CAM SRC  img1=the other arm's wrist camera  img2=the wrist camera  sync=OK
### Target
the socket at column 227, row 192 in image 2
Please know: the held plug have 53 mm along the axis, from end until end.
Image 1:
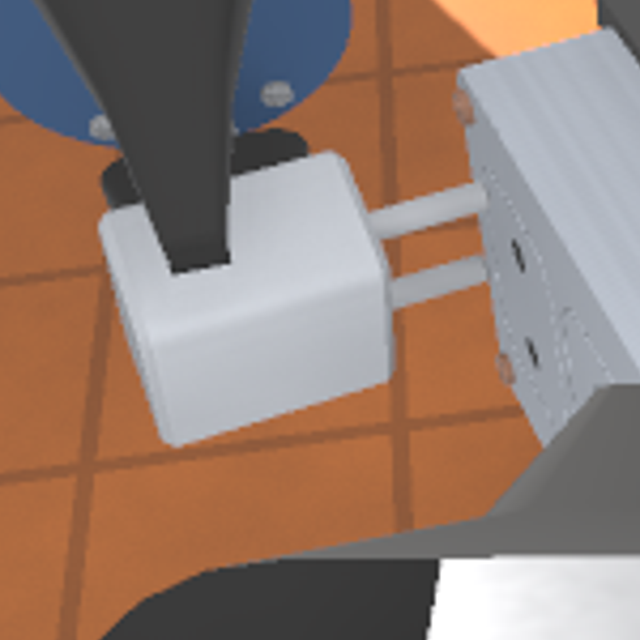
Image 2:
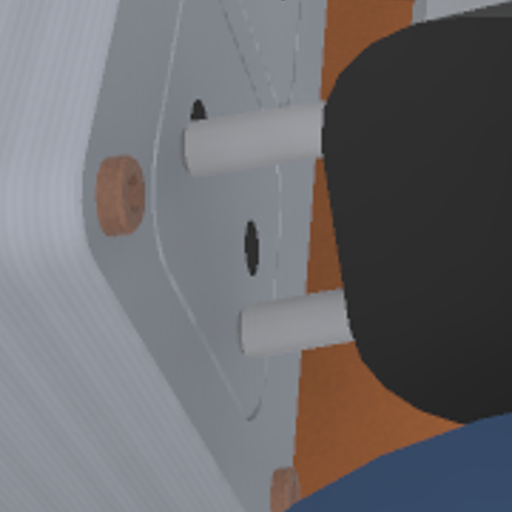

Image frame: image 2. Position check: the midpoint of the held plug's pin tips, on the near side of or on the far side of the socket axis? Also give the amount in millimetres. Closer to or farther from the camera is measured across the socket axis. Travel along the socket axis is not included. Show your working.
Image 2: tip at [215, 244], socket at [227, 192]
Image 1: tip at [485, 231], socket at [525, 305]
Let g be the gap along the axis, d the offset away from image 2's camera, and s the offset downward in image 2
s ≈ 4.2 mm
In image 2 it looks -1.1 mm out along the axis: 0.97 g + 0.25 d = -1.1
In image 1 it looks -12.2 mm across the axis (down is positive): 0.99 d - 0.13 s = -12.2
Solving: g = 1.9 mm, d = -11.8 mm
Answer: near side, 11.8 mm
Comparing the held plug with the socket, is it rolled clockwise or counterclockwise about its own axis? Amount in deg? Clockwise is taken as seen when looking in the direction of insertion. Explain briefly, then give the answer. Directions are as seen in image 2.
Across its tip, its midline runs from [180, 128] to [247, 351]
Matched to the socket, that would run from [172, 163] to [252, 315]
So it's rolled about 18° clockwise
Answer: clockwise, 18°
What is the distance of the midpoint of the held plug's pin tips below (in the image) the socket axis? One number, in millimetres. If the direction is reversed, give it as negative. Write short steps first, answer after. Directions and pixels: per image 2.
Tip at [215, 244], socket at [227, 192]
Gap along the axis ≈ 1.9 mm
Pushed straight in, it lands at [191, 248]
Its miss has a component of 50.9 px toward the bottom of the picture
Scale that way ≈ 12.05 px/mm
Offset = 50.9 / 12.05 = 4.2 mm
Answer: 4.2
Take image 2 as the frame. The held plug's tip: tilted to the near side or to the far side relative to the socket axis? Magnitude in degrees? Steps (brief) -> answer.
If it were straight, the held plug would be seen about 75° from end-on
It's seen about 75° from end-on
Its tail end leans 75 - 75 = 0°
Answer: 0°
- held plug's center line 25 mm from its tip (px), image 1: [323, 279]
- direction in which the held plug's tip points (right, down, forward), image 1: [0.92, -0.29, 0.28]
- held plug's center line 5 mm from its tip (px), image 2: [278, 234]
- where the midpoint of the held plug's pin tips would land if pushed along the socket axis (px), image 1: [498, 227]
